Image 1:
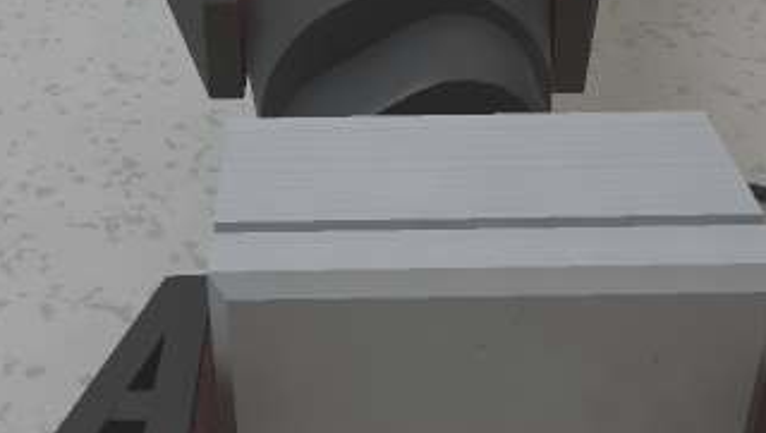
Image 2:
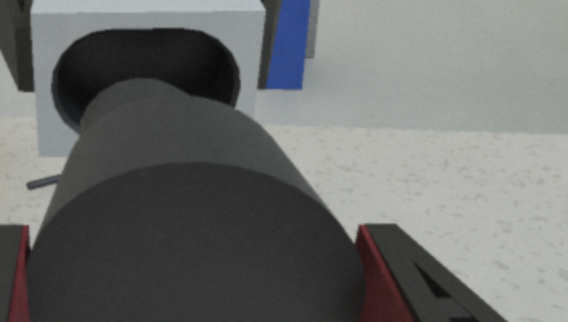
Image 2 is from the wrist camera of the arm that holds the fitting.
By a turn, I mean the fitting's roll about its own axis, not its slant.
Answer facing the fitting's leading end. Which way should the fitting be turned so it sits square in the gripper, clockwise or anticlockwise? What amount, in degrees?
Clockwise, 31°
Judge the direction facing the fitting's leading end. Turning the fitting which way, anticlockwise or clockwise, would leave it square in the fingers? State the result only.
Clockwise
